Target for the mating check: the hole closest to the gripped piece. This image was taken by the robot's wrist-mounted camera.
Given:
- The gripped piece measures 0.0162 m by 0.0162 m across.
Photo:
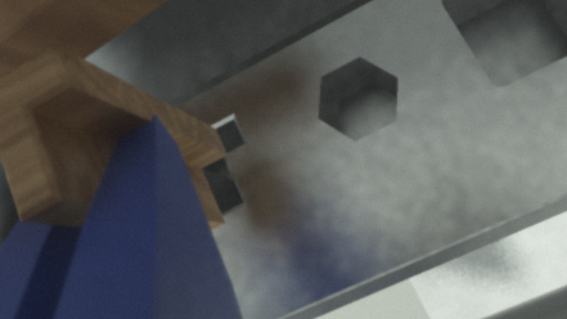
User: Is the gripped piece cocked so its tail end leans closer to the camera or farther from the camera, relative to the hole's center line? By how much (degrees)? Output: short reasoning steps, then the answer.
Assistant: Tip at (195, 188)
50 mm back along its center line: (50, 151)
If it were straight, that would be at (50, 151)
The difference has a component of 0.0 px closer to the camera
At about 7.25 px/mm, that's 0.0 / 7.25 = 0.0 mm
Its tail end leans asin(0.0 / 50) = 0° that way
Final answer: 0°
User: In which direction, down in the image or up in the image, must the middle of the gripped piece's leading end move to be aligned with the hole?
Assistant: Up
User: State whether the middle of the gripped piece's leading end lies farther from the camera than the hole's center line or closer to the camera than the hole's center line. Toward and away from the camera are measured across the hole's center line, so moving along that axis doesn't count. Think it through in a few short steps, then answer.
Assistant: Tip at (195, 188), hole at (213, 171)
Gap along the axis ≈ 17.5 mm
Pushed straight in, it lands at (224, 196)
Its miss has a component of 17.6 px closer to the camera
Scale that way ≈ 4.64 px/mm
Offset = 17.6 / 4.64 = 3.8 mm
Final answer: Closer
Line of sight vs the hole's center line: 19°
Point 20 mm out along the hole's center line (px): (178, 159)
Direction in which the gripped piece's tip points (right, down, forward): [0.39, 0.21, 0.90]
